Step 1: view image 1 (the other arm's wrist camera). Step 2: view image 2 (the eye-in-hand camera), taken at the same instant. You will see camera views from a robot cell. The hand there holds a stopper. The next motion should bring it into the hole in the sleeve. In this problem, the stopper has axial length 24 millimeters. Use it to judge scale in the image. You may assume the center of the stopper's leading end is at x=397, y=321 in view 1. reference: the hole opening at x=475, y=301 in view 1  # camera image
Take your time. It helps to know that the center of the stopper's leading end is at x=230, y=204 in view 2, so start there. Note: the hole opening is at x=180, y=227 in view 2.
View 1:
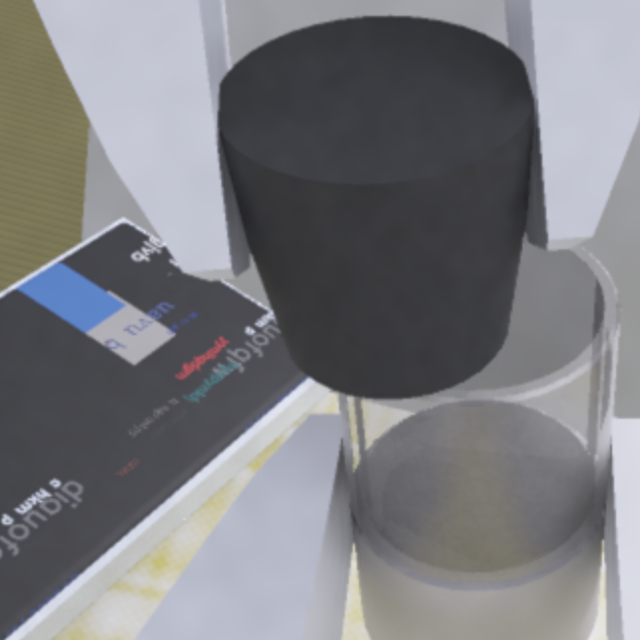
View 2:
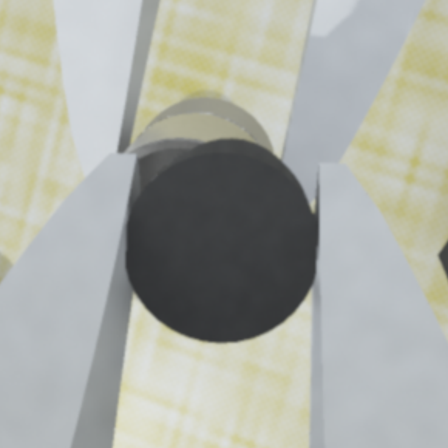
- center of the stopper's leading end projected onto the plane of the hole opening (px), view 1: x=398, y=338
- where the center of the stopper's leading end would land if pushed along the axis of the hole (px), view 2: x=231, y=201

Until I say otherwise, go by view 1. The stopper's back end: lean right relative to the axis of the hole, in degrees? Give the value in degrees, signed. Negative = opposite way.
-1
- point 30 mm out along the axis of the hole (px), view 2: x=153, y=289
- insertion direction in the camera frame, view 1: [-0.03, 0.75, 0.66]

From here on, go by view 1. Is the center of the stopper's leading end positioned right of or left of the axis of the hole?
left
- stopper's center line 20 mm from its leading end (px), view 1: x=380, y=135

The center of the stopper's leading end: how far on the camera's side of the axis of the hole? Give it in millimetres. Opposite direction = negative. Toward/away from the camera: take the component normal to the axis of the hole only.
4.9
